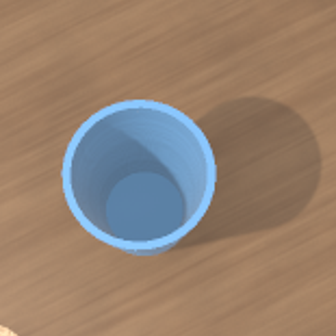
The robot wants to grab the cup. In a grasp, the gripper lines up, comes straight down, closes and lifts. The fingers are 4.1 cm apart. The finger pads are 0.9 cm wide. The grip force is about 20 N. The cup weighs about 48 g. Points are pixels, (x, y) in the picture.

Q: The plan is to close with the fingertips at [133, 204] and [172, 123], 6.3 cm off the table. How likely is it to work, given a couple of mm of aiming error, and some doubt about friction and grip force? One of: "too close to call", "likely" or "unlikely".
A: too close to call
